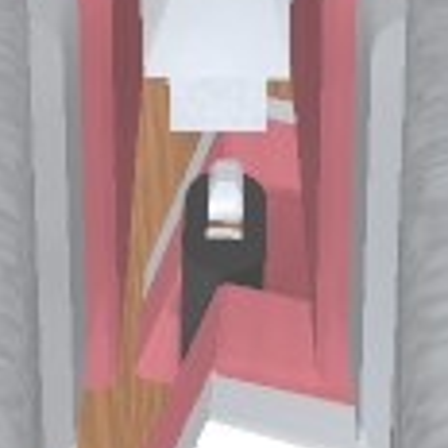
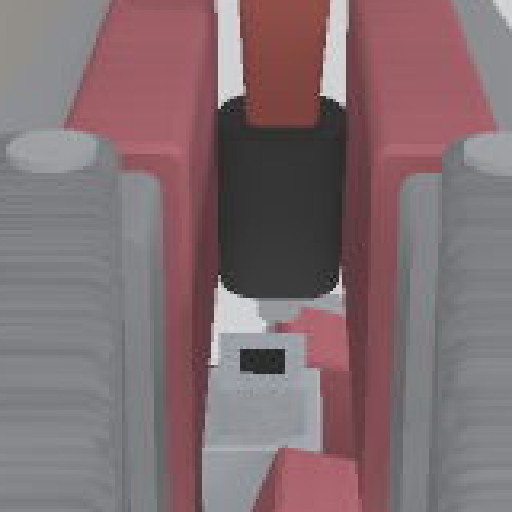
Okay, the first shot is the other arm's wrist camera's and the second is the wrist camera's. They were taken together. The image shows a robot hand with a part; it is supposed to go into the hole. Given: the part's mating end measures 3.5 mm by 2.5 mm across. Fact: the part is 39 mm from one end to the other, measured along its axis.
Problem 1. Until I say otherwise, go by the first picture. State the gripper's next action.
Move the part 1.4 mm to the far side. Then slide it straight in.

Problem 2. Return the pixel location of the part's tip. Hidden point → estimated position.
x=226, y=170

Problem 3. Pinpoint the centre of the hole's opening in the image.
x=219, y=92

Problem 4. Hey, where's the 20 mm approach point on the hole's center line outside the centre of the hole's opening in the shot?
x=221, y=285

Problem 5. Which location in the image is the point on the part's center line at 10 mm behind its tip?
x=223, y=266

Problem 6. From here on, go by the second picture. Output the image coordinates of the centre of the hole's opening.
x=262, y=361

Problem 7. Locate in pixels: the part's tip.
x=278, y=316

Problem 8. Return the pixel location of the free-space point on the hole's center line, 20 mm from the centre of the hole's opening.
x=262, y=190

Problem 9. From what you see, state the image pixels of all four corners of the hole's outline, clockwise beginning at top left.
x=240, y=349, x=284, y=349, x=284, y=373, x=239, y=373

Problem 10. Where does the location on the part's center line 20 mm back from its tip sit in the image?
x=281, y=128

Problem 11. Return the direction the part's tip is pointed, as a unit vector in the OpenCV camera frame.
[-0.02, 0.81, 0.59]

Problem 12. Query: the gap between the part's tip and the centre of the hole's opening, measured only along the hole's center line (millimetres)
6.2

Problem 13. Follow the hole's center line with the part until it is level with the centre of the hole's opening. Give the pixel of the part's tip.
x=277, y=365

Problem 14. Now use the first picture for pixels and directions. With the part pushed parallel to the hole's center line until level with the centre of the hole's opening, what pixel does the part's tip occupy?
x=226, y=106

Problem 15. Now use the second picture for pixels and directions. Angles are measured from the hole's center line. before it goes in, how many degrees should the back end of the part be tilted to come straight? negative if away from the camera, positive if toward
+1.9°

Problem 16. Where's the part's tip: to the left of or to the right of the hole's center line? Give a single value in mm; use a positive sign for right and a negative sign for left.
+1.4
